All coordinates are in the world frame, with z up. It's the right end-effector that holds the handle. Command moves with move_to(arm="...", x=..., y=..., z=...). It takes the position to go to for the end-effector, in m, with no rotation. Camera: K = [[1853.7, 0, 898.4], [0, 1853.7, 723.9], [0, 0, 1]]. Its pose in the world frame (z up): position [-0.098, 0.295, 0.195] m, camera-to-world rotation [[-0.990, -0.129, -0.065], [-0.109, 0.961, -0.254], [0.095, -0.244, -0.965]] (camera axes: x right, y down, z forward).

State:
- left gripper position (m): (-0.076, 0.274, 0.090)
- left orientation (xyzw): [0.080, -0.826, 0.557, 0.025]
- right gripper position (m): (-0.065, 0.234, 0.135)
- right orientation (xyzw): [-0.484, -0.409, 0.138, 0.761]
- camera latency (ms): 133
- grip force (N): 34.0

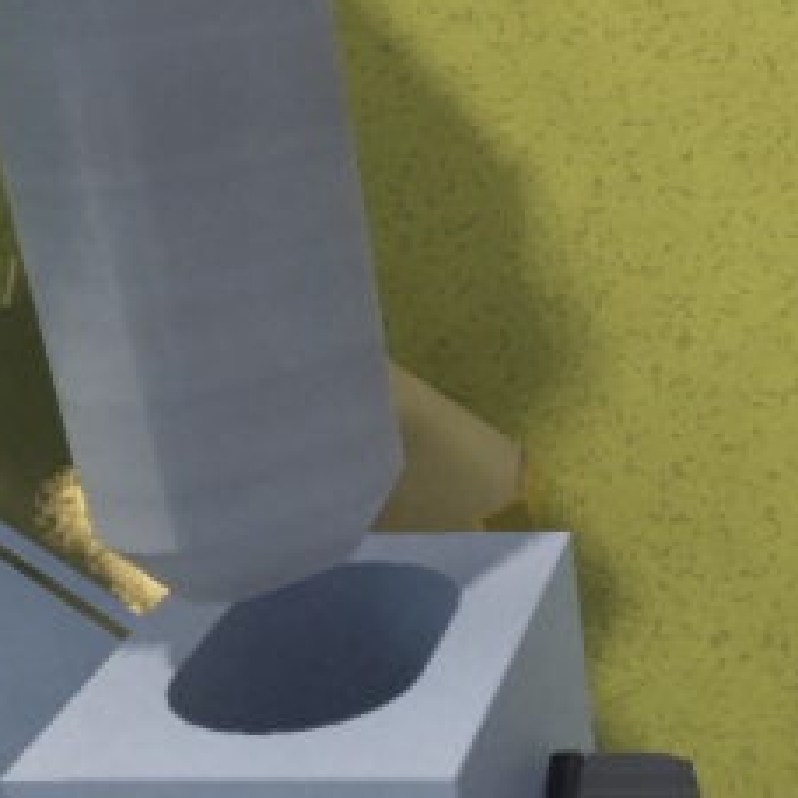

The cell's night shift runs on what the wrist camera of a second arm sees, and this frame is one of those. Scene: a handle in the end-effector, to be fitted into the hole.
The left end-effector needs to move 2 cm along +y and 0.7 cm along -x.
move_to(arm="left", x=-0.083, y=0.294, z=0.090)
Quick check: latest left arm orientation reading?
[0.080, -0.826, 0.557, 0.025]
